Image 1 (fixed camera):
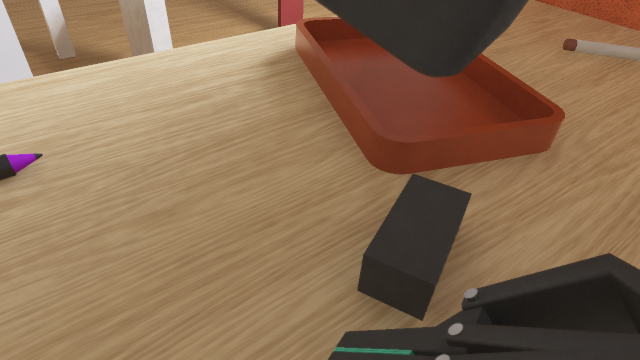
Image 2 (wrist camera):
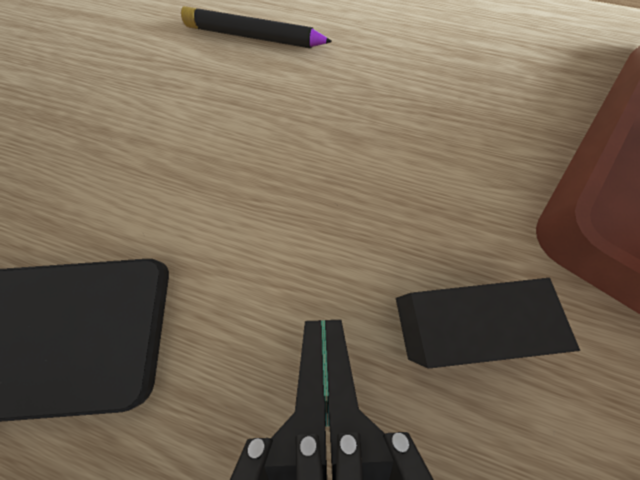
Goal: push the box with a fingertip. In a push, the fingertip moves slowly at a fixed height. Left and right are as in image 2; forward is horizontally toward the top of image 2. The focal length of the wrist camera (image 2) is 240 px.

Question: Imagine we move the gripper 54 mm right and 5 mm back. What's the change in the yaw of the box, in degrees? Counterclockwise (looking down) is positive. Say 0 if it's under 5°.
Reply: 6

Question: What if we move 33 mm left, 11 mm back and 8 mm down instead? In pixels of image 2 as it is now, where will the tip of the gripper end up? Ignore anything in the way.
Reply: (260, 356)

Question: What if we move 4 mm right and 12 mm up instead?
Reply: (333, 336)
